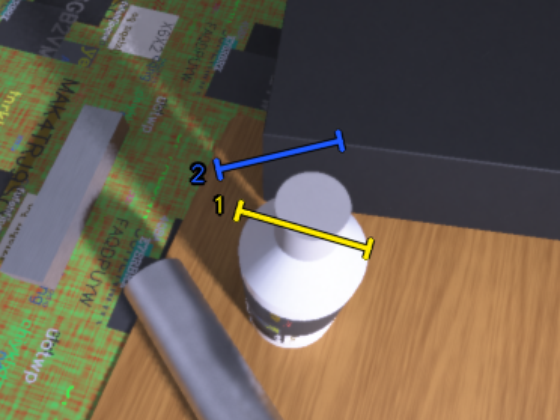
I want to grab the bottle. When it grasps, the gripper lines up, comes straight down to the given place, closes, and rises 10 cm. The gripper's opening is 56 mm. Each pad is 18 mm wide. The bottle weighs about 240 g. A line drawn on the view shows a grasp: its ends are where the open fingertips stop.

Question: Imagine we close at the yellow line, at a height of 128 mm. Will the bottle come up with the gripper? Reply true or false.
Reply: true
